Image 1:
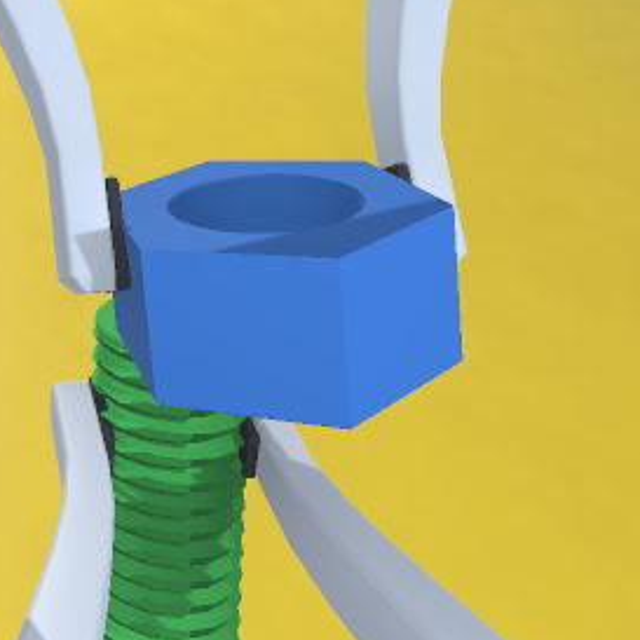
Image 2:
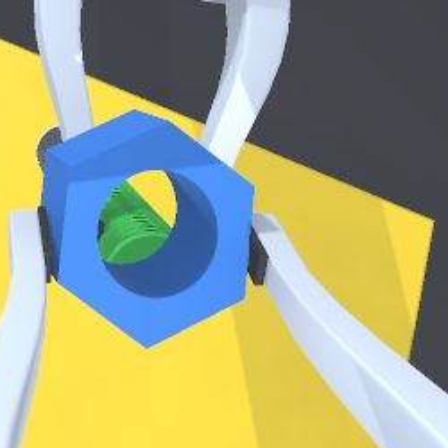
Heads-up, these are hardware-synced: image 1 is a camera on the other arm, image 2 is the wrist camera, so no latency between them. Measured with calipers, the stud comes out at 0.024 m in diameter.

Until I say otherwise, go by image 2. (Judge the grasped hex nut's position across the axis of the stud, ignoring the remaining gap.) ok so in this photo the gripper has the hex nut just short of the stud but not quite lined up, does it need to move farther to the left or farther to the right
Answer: farther to the right

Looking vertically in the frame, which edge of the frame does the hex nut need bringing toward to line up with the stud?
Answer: The bottom edge

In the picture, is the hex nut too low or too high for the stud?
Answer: It's too high in the picture.

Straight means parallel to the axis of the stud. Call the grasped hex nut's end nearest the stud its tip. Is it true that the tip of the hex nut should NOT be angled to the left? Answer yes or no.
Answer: yes

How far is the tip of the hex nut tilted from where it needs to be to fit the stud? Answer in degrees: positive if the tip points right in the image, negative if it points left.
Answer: -8°
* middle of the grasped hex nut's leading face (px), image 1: (275, 345)
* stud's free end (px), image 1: (171, 317)
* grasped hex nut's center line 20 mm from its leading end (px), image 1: (262, 203)
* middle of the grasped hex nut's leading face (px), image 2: (123, 207)
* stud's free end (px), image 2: (153, 284)
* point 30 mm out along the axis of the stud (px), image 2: (193, 342)
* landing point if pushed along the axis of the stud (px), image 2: (121, 204)
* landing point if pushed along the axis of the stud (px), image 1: (274, 365)

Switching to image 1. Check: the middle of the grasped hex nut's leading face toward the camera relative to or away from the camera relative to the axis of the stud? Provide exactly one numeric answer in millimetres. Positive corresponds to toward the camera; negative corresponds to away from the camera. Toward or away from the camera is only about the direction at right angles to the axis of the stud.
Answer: 12.8

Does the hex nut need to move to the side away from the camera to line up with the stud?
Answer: Yes

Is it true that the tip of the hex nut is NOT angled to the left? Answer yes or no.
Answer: yes

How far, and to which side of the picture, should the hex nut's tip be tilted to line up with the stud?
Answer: 7° to the left
